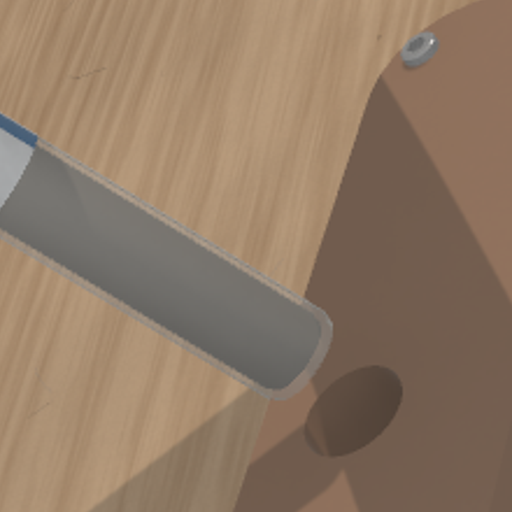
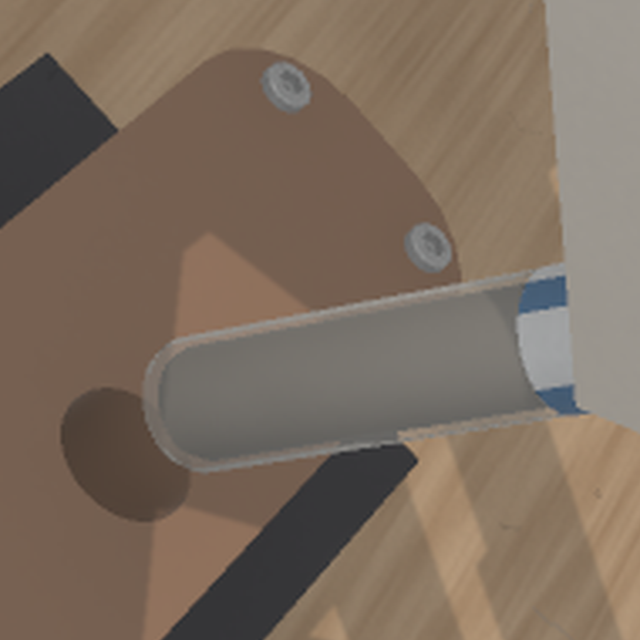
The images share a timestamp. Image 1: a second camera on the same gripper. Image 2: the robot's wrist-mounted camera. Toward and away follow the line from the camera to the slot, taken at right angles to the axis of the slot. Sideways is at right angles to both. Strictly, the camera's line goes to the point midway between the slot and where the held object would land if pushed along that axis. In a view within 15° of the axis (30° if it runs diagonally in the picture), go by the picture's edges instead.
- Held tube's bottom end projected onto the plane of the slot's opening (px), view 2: [127, 454]
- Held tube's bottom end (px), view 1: [304, 360]
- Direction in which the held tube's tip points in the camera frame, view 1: [0.86, 0.49, 0.15]
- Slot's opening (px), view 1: [352, 410]
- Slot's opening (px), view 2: [127, 454]
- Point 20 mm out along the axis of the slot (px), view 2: [283, 327]
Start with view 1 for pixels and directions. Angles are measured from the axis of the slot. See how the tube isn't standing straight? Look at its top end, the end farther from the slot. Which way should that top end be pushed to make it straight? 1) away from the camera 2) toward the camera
2
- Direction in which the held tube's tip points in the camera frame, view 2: [-0.86, 0.06, 0.51]
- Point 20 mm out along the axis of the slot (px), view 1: [226, 278]
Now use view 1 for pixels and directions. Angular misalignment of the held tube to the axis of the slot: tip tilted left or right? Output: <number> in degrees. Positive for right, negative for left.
14
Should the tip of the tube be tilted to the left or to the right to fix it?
The tip should be tilted to the left.
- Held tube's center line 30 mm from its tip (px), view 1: [24, 190]
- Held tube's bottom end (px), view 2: [186, 406]
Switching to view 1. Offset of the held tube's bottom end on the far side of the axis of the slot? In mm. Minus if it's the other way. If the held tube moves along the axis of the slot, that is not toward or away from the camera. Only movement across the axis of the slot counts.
0.0
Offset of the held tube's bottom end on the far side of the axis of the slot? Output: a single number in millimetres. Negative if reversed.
0.0
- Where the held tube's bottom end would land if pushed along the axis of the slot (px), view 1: [352, 410]
